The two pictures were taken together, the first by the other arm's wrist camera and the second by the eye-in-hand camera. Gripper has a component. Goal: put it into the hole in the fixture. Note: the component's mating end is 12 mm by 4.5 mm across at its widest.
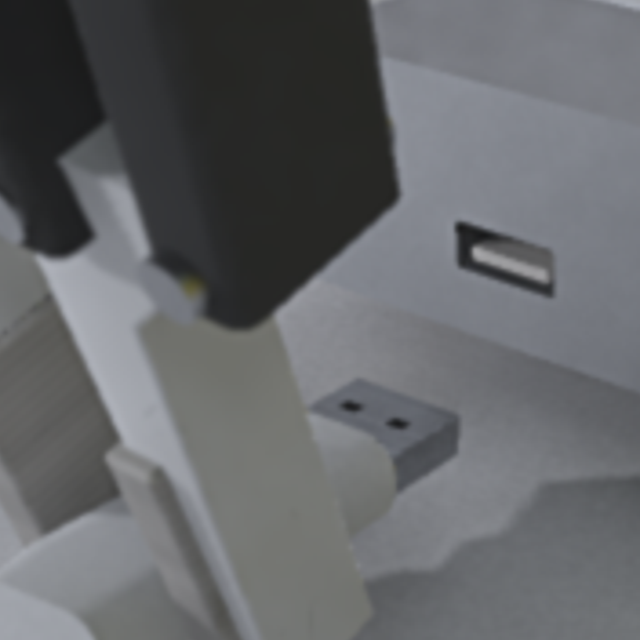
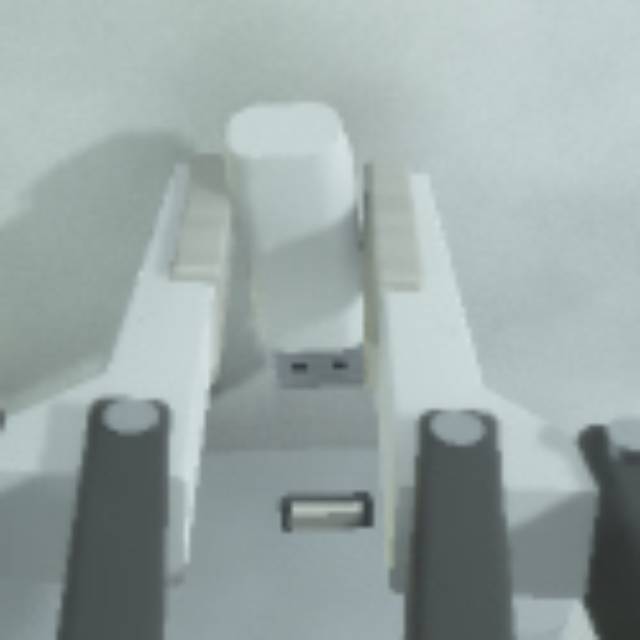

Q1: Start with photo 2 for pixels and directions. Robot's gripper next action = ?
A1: Swing the component's tail end 8° right and 6° to the far side, pivoting on its leading end. Twist it 4° counterclockwise, as seen from its tail end. Shift the component 2 mm right and 10 mm to the near side. Then guide it straight in.
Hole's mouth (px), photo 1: (504, 259)
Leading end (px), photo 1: (408, 416)
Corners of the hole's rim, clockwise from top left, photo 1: (454, 219), (554, 250), (555, 300), (457, 267)
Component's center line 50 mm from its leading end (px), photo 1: (36, 638)
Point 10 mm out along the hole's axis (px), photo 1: (436, 293)
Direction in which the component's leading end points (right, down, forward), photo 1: [0.47, -0.37, 0.80]
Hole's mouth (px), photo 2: (327, 511)
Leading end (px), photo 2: (323, 373)
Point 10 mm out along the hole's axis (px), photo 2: (331, 468)
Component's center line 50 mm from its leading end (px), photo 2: (283, 130)
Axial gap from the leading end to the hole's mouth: 15 mm
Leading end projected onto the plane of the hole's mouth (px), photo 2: (317, 441)
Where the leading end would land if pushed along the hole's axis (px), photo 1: (512, 358)
